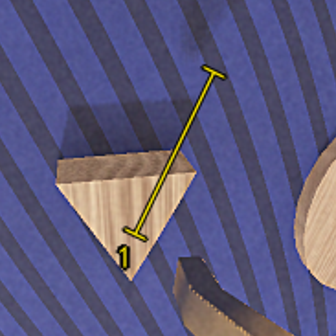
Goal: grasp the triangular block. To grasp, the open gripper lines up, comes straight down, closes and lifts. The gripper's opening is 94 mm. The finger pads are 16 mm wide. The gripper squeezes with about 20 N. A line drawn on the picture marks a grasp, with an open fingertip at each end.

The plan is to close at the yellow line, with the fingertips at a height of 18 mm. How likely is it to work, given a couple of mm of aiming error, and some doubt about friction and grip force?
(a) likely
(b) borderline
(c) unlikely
c
